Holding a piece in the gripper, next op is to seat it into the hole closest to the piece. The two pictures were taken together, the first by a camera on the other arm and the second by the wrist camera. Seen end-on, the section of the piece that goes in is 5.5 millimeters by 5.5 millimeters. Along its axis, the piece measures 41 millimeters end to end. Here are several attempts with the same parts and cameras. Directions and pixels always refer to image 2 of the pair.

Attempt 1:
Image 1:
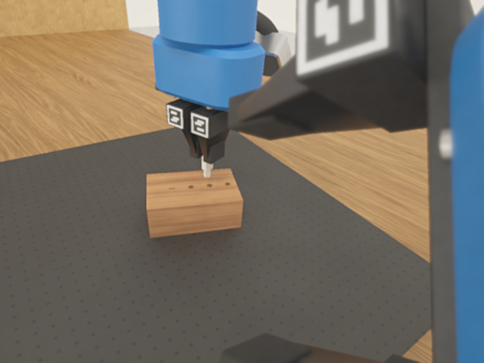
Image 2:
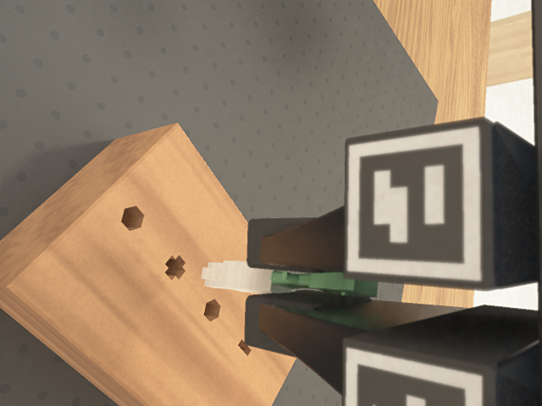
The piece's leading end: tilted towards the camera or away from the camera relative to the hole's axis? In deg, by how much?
Towards, 1 degree
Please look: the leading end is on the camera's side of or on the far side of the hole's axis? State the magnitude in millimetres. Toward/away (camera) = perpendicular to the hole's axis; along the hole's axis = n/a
Far side, 2 mm
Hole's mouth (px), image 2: (175, 267)
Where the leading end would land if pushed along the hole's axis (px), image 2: (182, 272)

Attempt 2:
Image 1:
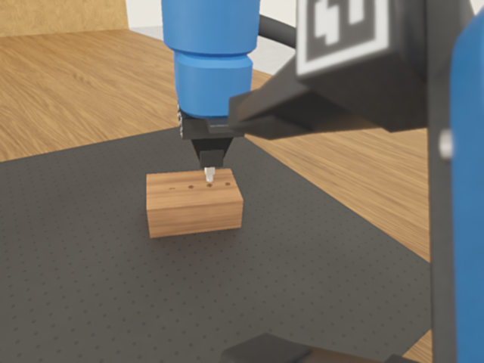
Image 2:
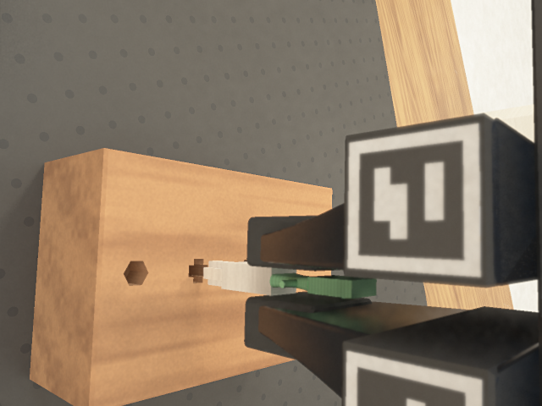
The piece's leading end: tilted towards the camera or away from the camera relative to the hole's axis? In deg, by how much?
0 degrees
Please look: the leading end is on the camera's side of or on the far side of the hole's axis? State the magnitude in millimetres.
0 mm
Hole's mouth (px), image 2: (198, 270)
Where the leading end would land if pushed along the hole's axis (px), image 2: (198, 271)
